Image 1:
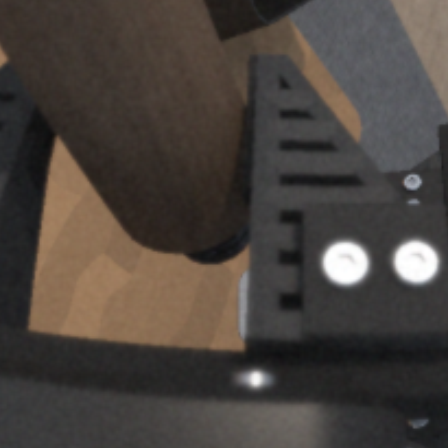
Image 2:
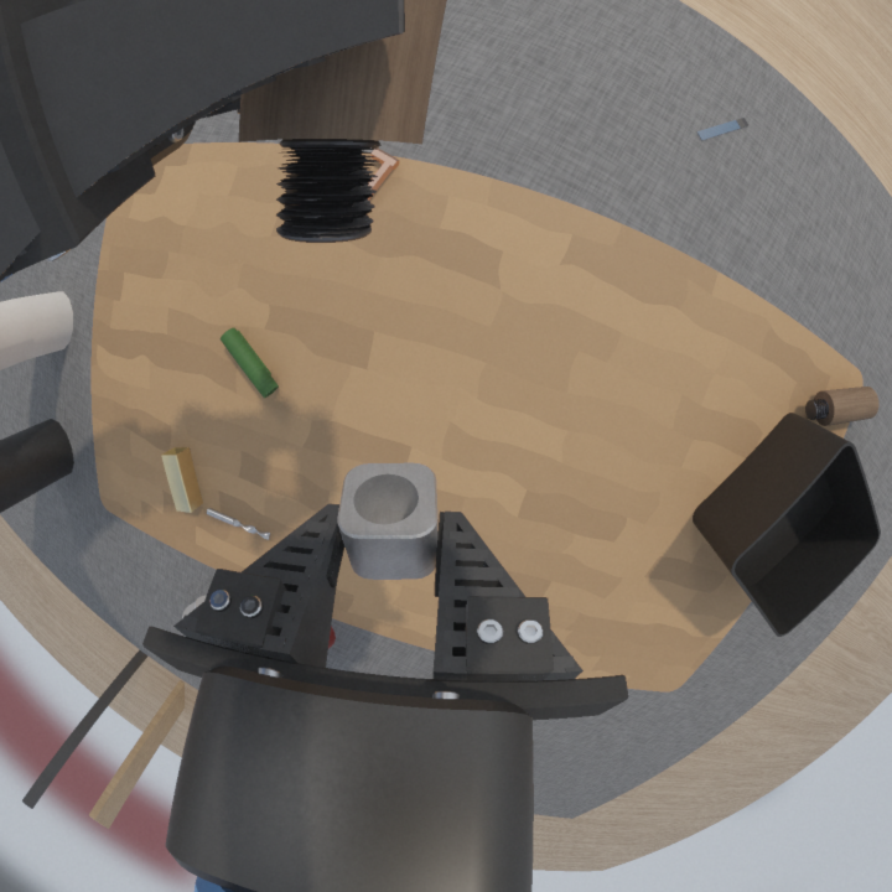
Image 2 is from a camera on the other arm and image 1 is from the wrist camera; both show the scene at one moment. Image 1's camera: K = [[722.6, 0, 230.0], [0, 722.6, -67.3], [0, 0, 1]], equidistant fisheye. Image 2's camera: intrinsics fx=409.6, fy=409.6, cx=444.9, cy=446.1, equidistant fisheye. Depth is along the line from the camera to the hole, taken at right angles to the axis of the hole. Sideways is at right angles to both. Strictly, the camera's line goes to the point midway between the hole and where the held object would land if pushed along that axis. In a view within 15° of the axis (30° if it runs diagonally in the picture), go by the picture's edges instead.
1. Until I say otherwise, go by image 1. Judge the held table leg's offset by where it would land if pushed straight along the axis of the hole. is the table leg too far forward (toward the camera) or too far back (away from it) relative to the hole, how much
too far forward, 4.8 mm
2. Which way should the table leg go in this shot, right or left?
It should go right.
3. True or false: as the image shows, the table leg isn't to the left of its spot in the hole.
False
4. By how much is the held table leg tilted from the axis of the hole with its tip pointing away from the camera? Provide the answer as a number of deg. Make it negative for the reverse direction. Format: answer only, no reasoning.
-7
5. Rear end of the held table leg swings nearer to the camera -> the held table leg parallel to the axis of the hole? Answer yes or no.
Yes
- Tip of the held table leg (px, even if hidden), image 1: (216, 230)
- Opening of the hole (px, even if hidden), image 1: (284, 304)
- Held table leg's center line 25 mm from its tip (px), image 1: (172, 152)
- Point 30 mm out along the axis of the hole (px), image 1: (258, 266)
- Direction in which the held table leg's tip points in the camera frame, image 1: [0.27, 0.79, 0.54]
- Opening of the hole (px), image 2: (385, 498)
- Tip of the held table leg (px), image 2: (324, 232)
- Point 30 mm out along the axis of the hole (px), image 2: (373, 402)
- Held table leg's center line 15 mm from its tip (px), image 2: (330, 142)
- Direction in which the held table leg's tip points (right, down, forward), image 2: [-0.15, 0.74, 0.66]
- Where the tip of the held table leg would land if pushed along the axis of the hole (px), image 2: (363, 497)
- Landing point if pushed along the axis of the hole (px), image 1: (284, 324)
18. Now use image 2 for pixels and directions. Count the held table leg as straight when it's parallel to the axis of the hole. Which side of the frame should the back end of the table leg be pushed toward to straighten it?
Left
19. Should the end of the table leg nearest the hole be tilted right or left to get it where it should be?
right
